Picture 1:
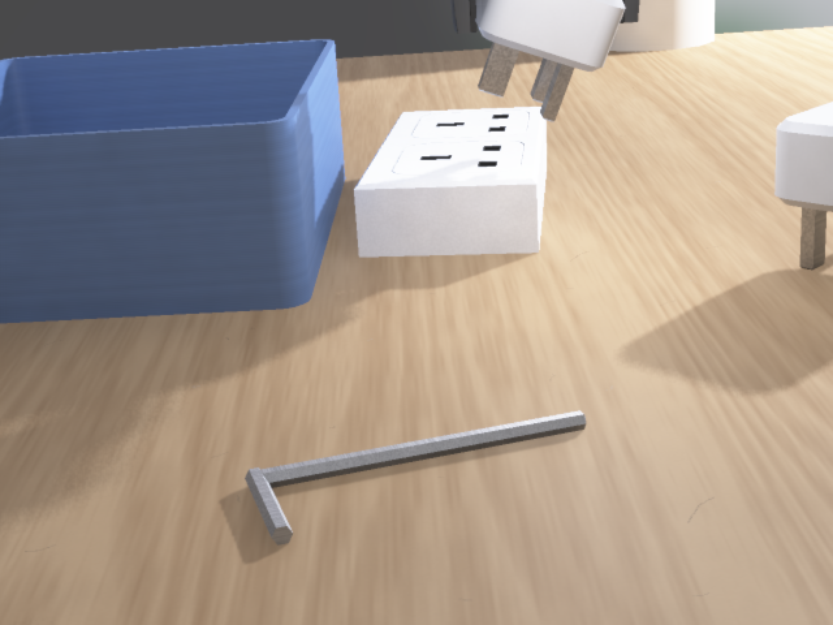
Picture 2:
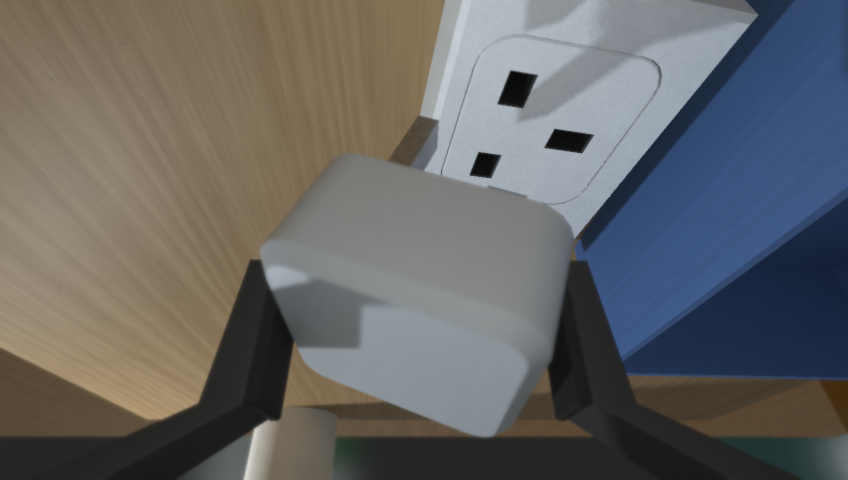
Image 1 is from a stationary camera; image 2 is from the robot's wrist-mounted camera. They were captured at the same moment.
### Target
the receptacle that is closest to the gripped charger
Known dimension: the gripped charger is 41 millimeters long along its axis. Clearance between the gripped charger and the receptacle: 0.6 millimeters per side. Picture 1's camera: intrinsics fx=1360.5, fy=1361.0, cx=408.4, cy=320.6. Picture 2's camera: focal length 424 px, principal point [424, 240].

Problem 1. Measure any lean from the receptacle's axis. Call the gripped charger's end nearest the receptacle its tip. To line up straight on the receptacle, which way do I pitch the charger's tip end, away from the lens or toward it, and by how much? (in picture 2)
Toward the lens, 11.1°

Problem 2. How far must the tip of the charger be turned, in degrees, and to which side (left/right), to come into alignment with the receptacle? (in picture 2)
18.7 degrees, left

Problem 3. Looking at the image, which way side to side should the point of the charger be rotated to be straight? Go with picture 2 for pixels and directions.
Left

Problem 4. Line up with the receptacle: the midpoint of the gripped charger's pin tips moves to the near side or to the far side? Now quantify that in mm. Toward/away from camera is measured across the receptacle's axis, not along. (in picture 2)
Far side, 7 mm

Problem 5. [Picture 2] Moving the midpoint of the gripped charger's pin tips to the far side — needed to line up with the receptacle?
Yes

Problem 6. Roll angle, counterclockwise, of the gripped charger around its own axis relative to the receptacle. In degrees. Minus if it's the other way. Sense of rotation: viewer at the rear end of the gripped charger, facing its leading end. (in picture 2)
+10.1

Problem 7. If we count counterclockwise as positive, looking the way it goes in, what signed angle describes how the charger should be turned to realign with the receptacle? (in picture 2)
-10.1°
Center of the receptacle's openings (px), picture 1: [459, 156]
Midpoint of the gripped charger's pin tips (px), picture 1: [512, 99]
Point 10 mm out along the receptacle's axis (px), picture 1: [458, 125]
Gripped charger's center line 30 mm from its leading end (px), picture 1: [546, 6]
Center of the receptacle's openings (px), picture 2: [538, 137]
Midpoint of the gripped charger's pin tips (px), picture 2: [470, 186]
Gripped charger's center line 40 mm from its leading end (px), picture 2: [393, 359]
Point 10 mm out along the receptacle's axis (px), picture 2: [546, 167]
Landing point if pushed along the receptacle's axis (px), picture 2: [465, 131]
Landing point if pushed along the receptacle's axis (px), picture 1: [514, 154]
